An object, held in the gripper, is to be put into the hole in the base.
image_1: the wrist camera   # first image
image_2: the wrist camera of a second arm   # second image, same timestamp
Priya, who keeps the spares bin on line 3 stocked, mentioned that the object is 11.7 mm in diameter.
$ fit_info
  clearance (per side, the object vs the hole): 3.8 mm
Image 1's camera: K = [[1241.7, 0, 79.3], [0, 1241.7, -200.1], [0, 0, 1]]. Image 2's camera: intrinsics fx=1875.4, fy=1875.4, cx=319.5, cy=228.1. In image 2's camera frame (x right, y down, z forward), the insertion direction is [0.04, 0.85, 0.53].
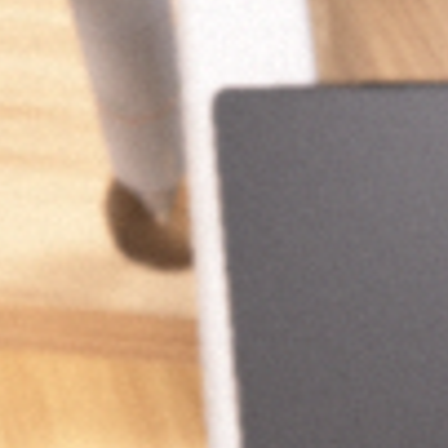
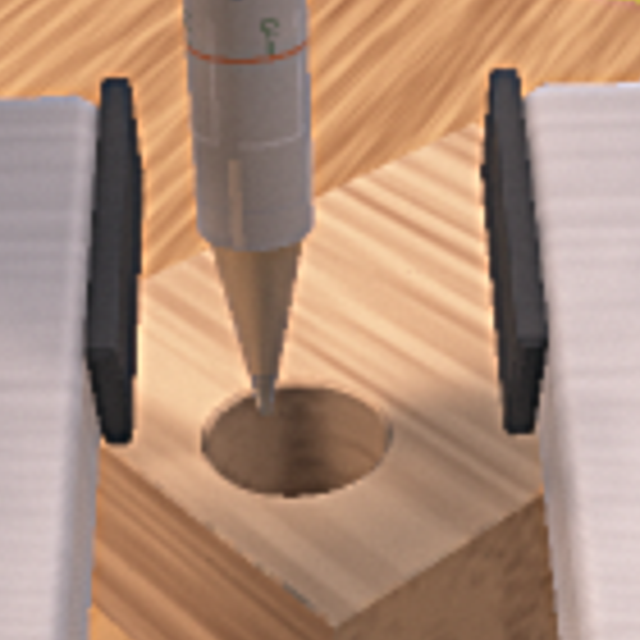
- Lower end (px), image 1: (164, 219)
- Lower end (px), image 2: (265, 412)
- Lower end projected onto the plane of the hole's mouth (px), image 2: (268, 449)
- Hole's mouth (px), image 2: (296, 434)
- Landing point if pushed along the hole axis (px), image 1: (165, 231)
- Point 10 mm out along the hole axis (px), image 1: (166, 181)
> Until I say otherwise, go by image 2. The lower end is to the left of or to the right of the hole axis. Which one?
Left
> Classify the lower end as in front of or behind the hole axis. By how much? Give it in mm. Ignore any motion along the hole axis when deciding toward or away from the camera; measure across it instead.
In front, 2 mm
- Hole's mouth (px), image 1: (167, 206)
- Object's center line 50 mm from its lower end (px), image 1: (128, 40)
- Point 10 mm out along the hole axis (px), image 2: (291, 358)
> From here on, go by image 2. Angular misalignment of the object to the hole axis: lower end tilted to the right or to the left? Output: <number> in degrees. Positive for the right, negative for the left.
-0.8
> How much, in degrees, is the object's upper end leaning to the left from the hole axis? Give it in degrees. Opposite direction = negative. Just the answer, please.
-0.8
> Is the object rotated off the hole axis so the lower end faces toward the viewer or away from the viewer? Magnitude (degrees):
Toward, 5.2 degrees
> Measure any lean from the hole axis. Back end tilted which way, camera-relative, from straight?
Away from the camera.
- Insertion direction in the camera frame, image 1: [0.08, 0.61, 0.78]
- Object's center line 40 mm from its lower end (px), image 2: (247, 53)
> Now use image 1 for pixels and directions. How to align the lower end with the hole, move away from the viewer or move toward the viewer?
Away
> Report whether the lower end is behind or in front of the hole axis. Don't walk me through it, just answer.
In front
